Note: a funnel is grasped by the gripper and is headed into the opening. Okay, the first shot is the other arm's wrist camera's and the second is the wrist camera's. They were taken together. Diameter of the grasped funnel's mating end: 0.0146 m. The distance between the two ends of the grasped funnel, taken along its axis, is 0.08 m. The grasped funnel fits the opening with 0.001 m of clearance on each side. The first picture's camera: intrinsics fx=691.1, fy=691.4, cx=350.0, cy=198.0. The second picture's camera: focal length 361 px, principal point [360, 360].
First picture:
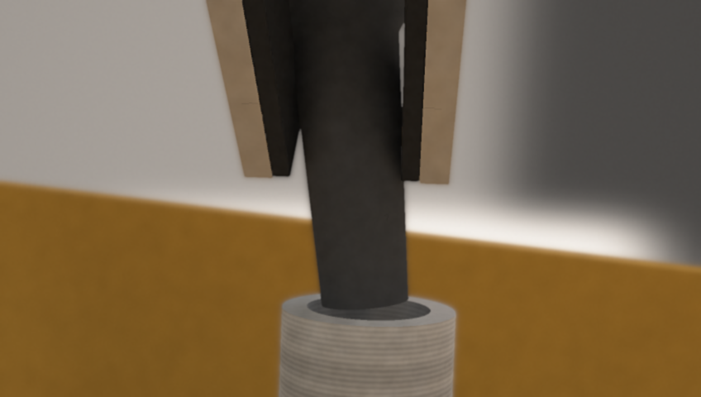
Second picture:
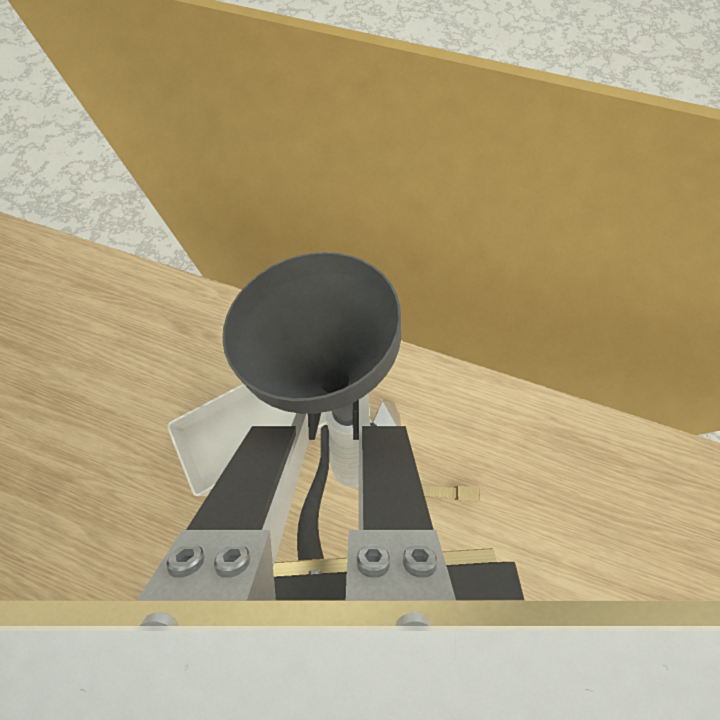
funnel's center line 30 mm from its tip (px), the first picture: [347, 75]
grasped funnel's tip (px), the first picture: [364, 301]
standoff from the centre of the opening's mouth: 0.8 mm
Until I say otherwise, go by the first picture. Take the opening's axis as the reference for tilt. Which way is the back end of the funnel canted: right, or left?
It's canted left.
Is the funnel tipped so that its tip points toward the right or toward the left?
Its tip points toward the right.
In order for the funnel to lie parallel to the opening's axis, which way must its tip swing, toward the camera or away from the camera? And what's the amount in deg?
away, 0.6 degrees
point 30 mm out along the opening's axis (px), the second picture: [345, 385]
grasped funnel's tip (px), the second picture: [346, 410]
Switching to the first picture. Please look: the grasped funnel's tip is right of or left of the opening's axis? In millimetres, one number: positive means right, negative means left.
-0.5
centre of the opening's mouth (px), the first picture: [368, 307]
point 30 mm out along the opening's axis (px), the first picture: [377, 81]
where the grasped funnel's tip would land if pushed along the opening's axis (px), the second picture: [346, 410]
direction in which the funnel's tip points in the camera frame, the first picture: [0.08, 1.00, 0.02]
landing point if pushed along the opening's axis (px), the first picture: [364, 307]
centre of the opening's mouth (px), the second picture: [347, 410]
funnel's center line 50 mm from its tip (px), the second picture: [328, 362]
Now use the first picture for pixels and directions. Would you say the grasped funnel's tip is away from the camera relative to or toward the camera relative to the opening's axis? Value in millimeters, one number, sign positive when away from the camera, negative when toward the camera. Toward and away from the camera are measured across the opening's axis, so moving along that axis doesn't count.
-0.1
